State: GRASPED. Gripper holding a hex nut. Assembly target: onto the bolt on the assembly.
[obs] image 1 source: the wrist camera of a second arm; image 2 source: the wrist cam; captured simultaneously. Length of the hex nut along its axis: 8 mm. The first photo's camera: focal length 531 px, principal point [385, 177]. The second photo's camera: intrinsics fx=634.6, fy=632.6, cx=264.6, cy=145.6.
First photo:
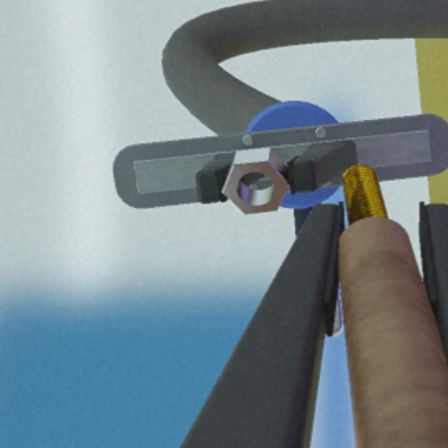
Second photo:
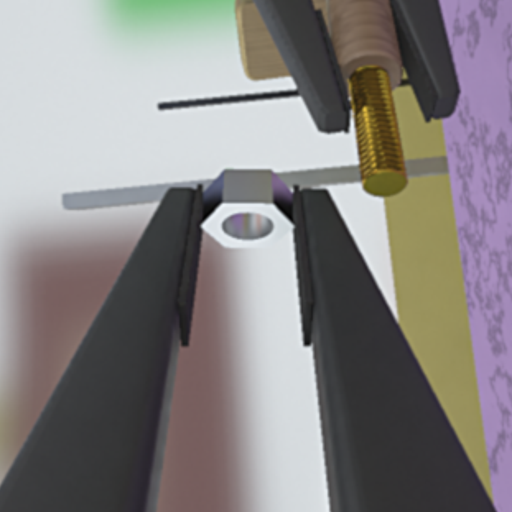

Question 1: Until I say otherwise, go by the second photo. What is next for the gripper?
Shift the hex nut 28.2 mm right and 3.8 mm farther from the camera. Then slide it straight on.
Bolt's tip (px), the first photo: [359, 179]
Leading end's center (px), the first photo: [255, 188]
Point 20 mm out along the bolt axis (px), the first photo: [353, 148]
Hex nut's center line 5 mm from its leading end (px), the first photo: [257, 180]
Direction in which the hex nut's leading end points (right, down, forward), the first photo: [0.14, 0.47, -0.87]
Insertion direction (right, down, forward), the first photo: [0.14, 0.47, -0.87]
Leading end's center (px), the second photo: [248, 191]
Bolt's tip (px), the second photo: [385, 185]
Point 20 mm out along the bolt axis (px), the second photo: [397, 270]
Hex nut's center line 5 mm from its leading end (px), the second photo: [247, 211]
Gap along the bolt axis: 2.2 mm
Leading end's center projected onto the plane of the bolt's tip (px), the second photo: [248, 182]
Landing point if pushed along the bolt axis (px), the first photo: [255, 193]
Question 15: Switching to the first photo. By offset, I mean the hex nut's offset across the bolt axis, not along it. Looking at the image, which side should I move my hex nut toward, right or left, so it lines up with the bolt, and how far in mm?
Right, 28.3 mm
